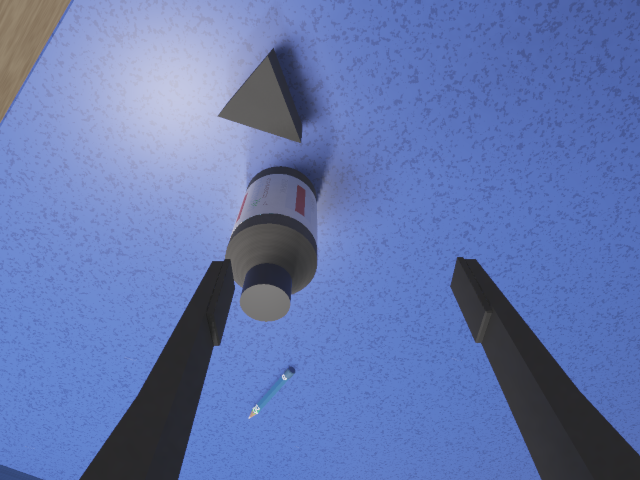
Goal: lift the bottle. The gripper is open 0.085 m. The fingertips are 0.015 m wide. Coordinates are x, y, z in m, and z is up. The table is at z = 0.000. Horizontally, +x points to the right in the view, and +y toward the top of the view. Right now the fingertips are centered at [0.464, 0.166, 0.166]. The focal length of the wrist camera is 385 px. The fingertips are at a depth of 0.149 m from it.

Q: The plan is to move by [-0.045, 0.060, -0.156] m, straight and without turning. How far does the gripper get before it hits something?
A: All the way

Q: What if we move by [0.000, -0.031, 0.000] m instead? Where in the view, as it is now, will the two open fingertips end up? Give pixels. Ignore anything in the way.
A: [242, 329] and [439, 327]

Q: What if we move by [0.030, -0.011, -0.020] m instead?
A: [311, 265] and [501, 264]
